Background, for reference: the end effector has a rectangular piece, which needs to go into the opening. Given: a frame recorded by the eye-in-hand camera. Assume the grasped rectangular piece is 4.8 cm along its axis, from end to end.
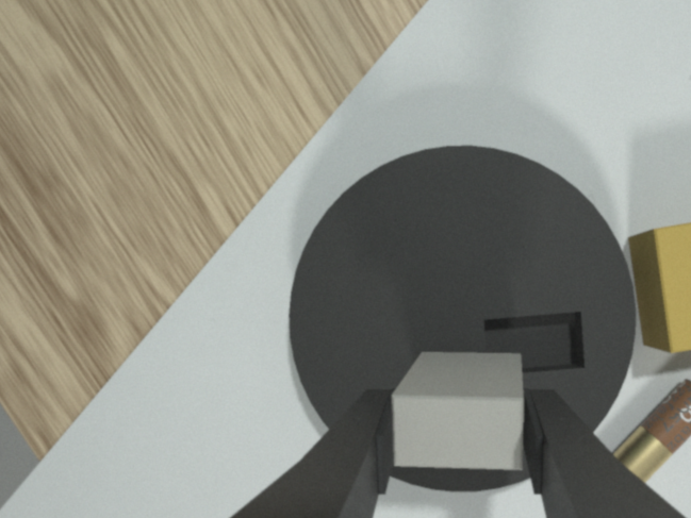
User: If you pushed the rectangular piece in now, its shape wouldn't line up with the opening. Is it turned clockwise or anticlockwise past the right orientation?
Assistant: It's turned clockwise past it.
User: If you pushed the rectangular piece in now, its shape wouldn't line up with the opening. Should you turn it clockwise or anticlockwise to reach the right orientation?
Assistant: Turn it anticlockwise.
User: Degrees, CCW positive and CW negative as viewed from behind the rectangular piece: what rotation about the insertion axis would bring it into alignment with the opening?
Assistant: 5°
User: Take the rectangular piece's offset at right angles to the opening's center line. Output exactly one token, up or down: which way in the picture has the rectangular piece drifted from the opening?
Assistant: down
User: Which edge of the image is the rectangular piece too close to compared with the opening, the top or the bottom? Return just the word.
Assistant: bottom
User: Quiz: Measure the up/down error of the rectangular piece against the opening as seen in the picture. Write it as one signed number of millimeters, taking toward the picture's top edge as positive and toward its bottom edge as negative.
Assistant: -10.9 mm
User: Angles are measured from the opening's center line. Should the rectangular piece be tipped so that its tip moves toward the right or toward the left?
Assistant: Its tip should move toward the left.
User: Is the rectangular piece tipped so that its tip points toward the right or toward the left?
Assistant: Its tip points toward the right.
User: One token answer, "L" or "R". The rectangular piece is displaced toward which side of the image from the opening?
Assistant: L
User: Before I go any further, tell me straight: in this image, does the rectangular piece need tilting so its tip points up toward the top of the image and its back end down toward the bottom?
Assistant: No
